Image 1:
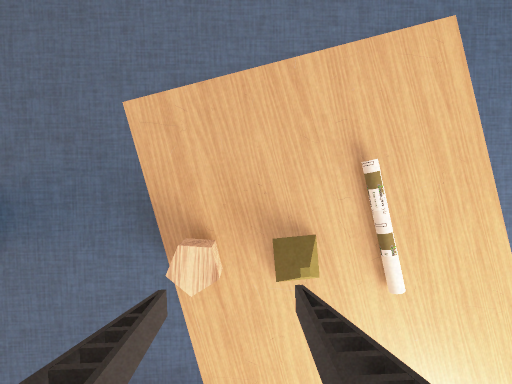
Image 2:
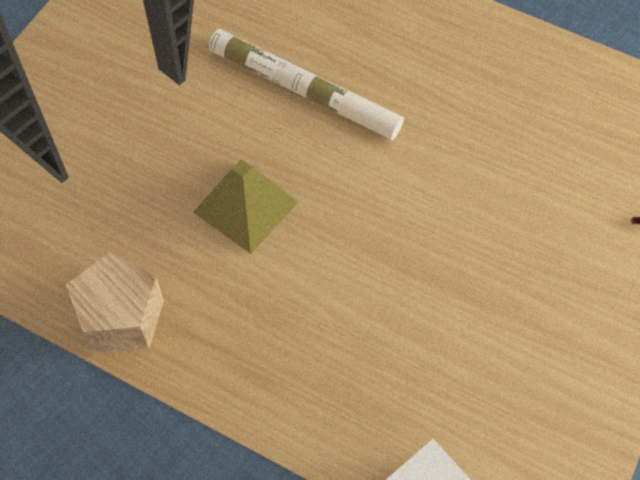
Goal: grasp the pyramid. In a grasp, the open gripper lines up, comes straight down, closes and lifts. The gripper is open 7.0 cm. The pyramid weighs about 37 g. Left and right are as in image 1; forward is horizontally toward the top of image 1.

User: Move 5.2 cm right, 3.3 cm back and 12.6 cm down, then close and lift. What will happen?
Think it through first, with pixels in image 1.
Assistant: Open fingertips: [255, 279] and [324, 277]
Their height above the table: 1.4 cm
Way in: clear.
The fingers overlap it by 2.2 cm from their tips.
Width at the pads: 3.5 cm
Once gripped, the pads press on it about 25° from head-on.
Weight: about 37 g
Center of mass: [298, 262], 1.3 cm horizontally from the middle of where it's gripped
The pads can hold that.
Answer: It's held firmly, and lifts cleanly.
